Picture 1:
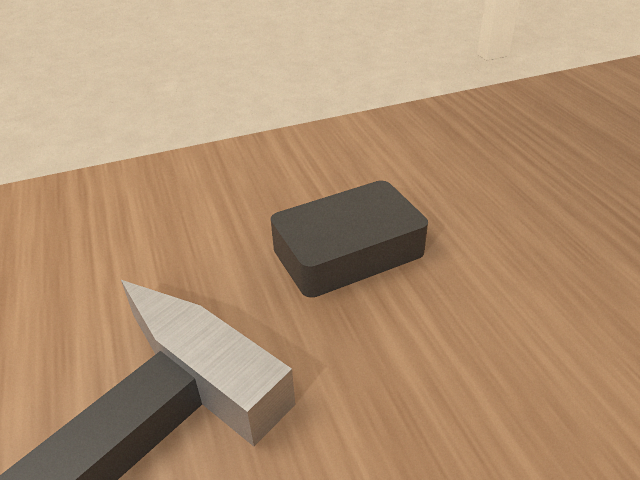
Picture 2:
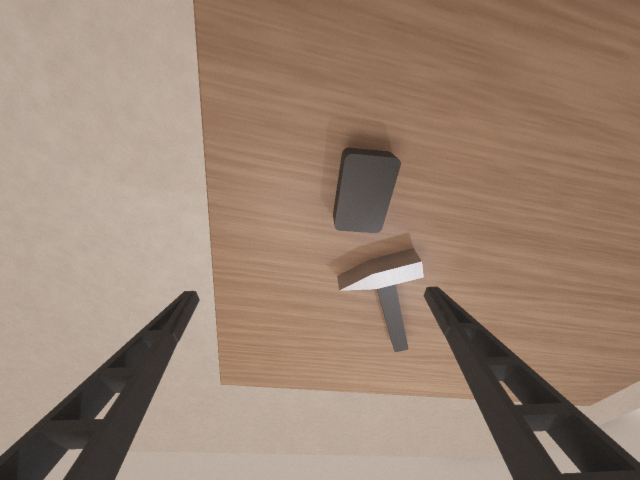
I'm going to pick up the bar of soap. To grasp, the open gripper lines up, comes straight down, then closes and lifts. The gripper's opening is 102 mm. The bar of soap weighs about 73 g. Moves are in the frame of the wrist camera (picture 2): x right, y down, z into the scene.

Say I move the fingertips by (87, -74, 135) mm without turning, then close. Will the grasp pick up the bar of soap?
No.

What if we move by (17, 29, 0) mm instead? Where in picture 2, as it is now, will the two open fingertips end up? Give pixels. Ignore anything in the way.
(237, 359) and (462, 353)

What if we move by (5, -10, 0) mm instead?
(209, 273) and (435, 269)

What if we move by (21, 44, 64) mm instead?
(274, 335) and (414, 332)

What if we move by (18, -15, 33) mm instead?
(258, 255) and (429, 253)
